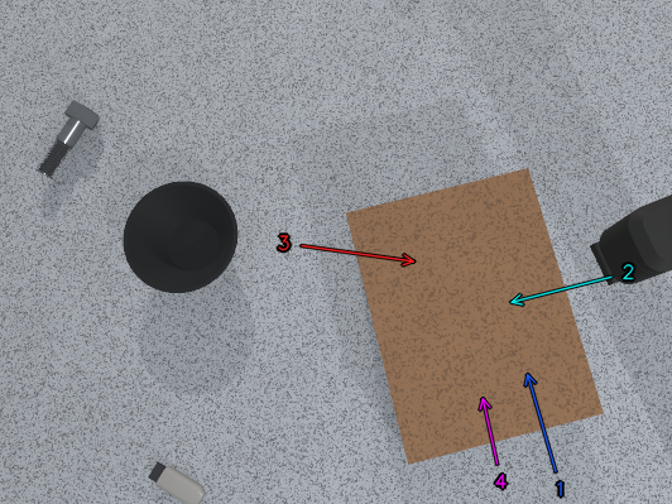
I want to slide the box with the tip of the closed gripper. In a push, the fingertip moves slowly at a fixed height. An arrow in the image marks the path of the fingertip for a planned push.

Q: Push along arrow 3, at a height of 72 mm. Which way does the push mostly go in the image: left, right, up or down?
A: right

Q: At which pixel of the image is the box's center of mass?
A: (464, 315)

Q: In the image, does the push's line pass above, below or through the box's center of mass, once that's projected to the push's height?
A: Above it

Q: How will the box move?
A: It slides, and turns clockwise by about 15° (seen from above).
